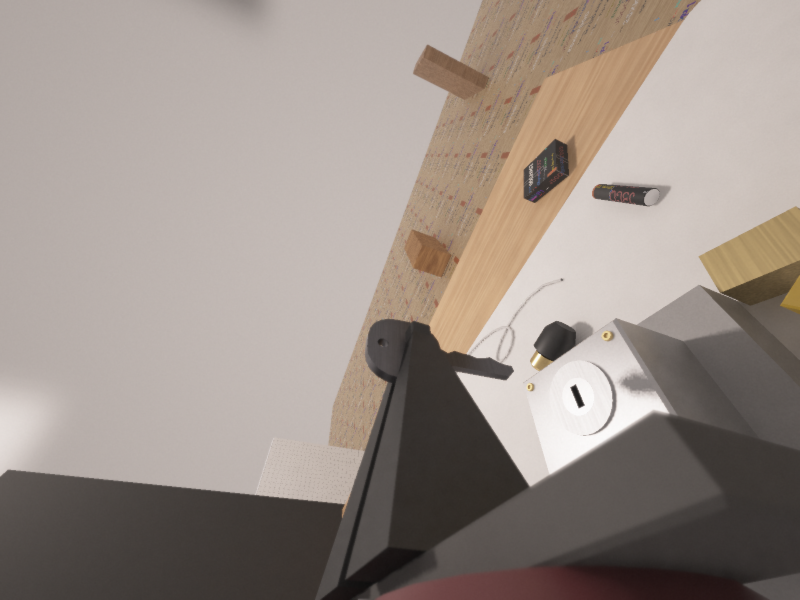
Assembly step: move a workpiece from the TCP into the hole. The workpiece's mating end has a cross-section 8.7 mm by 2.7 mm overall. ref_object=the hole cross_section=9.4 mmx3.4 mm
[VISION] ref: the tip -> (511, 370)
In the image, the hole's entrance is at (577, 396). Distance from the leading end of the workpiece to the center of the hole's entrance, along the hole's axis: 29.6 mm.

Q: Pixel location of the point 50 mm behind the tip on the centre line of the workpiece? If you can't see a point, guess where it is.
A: (388, 347)
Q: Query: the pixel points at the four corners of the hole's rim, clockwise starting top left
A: (569, 387), (576, 383), (585, 405), (578, 409)
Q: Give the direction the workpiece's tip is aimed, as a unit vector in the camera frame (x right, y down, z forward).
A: [0.96, 0.22, 0.20]
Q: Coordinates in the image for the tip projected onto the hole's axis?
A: (516, 381)
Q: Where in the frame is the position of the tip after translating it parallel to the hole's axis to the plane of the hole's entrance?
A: (570, 385)
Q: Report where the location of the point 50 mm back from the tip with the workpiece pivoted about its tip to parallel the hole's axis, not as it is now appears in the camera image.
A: (392, 340)
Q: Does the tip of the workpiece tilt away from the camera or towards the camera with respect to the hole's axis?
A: Towards
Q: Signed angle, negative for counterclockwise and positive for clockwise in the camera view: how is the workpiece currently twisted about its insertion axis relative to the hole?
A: -8.7°
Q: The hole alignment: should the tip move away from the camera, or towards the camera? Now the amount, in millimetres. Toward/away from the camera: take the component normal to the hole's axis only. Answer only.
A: Towards, 4.0 mm
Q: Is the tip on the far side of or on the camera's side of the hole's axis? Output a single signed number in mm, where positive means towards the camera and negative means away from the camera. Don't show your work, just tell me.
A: -4.0
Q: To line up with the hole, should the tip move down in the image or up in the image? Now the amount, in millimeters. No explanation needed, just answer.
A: Down, 3.4 mm
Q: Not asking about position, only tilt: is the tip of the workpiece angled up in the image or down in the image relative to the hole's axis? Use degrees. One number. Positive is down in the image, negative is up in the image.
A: -3.0
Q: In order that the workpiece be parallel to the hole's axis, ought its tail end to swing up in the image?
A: Yes
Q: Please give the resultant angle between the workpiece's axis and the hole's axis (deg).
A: 4.8°
